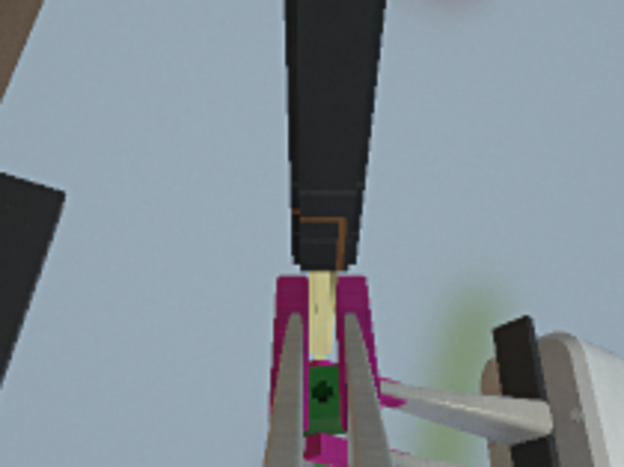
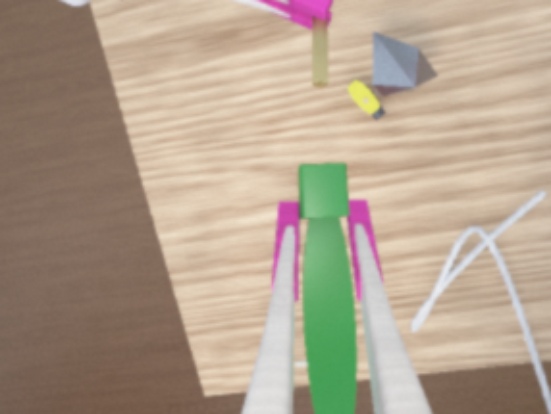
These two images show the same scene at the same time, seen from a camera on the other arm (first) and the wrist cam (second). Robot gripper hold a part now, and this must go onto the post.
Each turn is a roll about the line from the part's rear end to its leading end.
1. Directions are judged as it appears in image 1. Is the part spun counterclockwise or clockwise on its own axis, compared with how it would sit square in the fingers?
Counterclockwise
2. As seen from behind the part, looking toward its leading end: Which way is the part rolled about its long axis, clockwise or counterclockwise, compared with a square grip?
Clockwise
